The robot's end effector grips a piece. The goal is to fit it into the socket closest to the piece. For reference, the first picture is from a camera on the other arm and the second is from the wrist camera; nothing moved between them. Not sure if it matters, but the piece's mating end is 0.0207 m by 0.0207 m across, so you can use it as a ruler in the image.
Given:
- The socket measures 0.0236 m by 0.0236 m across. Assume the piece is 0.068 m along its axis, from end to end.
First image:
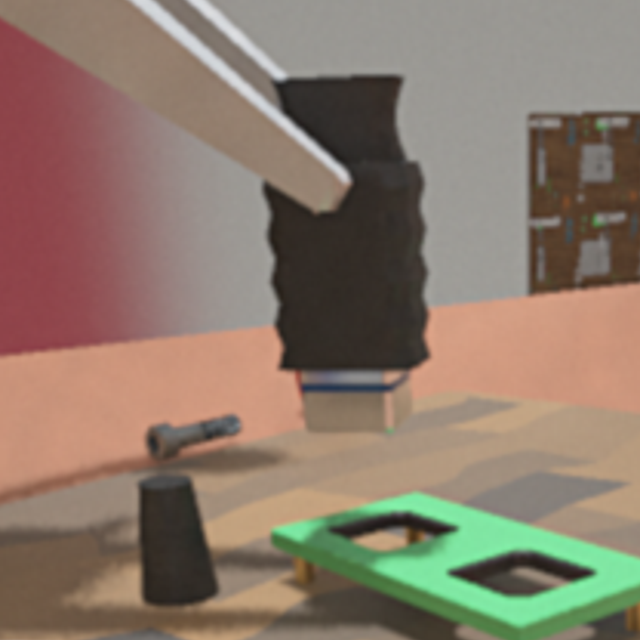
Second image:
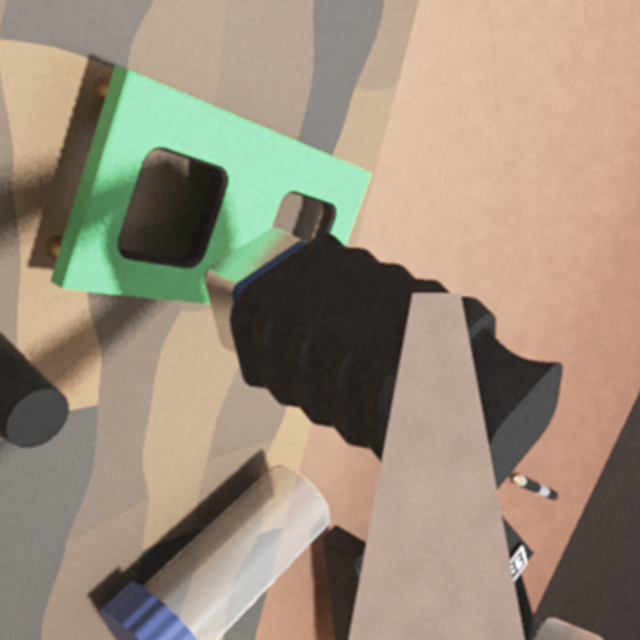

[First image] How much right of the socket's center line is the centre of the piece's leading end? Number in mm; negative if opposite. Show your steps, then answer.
Leading end at (359, 422), socket at (393, 528)
Gap along the axis ≈ 26.3 mm
Pushed straight in, it lands at (366, 535)
Its miss has a component of 27.1 px left
Scale that way ≈ 4.2 px/mm
Offset = 27.1 / 4.2 = 6.5 mm
=> -6.5
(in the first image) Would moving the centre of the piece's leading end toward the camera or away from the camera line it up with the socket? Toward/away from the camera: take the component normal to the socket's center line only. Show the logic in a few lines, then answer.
The first image: leading end at (359, 422), socket at (393, 528)
The second image: leading end at (247, 286), socket at (176, 211)
Let g be the gap along the axis, d the offset away from the first image's camera, and s the offset to the right in the first image
s ≈ -6.4 mm
In the first image it looks 23.9 mm out along the axis: 0.96 g + 0.29 d = 23.9
In the second image it looks 19.0 mm out along the axis: 0.69 g - 0.64 d + 0.32 s = 19.0
Solving: g = 26.3 mm, d = -4.6 mm
=> away
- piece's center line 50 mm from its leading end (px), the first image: (344, 178)
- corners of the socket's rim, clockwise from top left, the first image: (324, 529), (401, 509), (462, 528), (384, 550)
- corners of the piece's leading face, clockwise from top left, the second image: (201, 272), (273, 225), (286, 298), (221, 346)
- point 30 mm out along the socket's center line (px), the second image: (272, 257)
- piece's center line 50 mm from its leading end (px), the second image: (439, 385)
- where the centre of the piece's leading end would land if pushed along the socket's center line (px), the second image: (164, 244)
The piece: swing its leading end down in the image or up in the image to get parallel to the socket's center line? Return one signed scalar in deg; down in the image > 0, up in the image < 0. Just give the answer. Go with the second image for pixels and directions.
0
